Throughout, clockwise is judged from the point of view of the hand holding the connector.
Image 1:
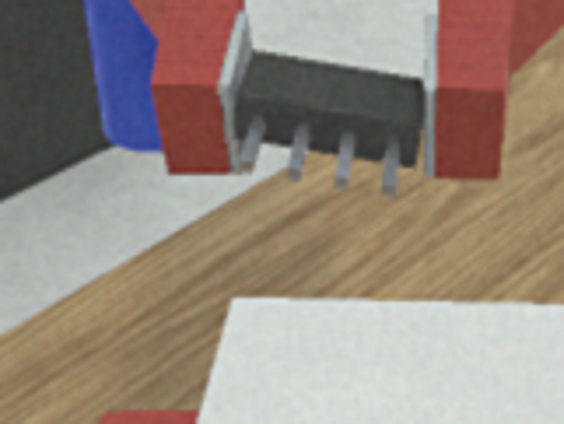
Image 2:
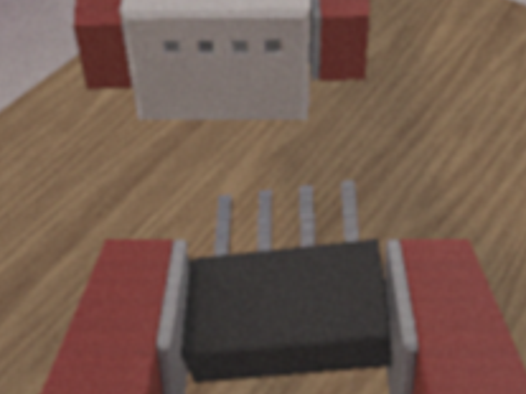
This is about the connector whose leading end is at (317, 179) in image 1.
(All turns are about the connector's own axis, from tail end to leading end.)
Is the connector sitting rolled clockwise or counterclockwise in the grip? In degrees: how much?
9.9° counterclockwise
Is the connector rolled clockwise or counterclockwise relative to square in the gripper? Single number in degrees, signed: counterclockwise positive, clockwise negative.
9.9
